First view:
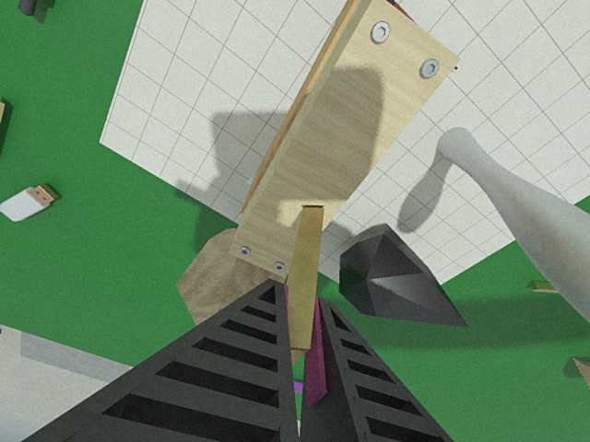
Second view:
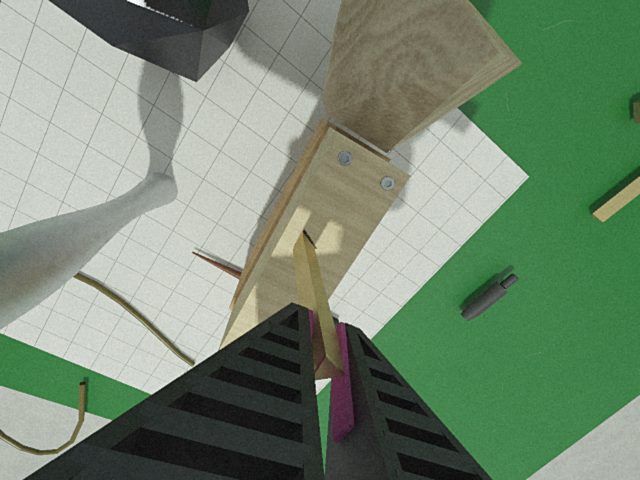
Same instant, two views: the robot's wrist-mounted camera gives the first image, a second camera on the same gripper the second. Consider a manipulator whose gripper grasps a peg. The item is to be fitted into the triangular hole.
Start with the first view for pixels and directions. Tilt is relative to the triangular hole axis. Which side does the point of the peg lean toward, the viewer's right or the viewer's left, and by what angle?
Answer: The viewer's right, 4.2°
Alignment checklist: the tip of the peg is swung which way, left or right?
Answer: right
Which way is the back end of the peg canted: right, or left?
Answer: It's canted left.
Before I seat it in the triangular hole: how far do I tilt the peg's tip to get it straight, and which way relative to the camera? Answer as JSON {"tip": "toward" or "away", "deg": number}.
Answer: {"tip": "toward", "deg": 1.7}
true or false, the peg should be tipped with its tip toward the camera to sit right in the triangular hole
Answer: true
